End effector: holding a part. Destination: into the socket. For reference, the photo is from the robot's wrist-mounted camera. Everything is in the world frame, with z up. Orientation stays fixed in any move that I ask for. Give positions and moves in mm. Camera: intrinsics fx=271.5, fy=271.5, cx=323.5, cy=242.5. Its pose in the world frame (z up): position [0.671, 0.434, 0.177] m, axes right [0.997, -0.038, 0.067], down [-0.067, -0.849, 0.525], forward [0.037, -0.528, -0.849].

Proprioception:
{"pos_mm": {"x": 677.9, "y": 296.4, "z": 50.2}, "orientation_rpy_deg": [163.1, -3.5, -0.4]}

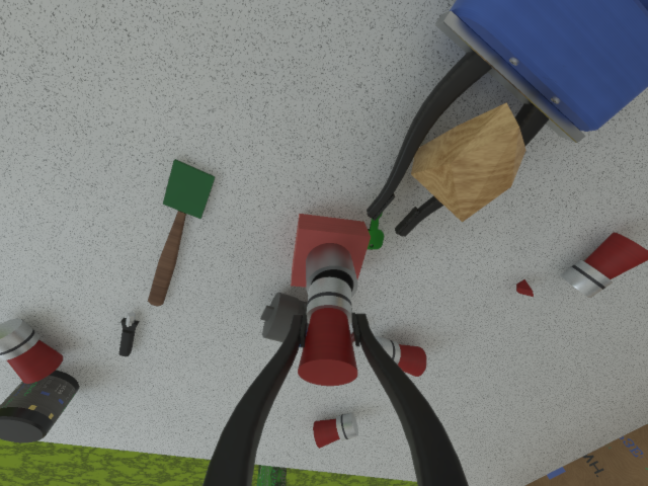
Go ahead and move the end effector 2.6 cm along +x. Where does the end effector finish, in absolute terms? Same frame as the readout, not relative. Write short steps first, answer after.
Now at {"x": 677.9, "y": 296.4, "z": 50.2}
Move by {"x": 26.0, "y": 0.0, "z": 0.0}
x: 677.9 + 26.0 = 703.9
y: 296.4 + 0.0 = 296.4
z: 50.2 + 0.0 = 50.2
Answer: {"x": 703.9, "y": 296.4, "z": 50.2}
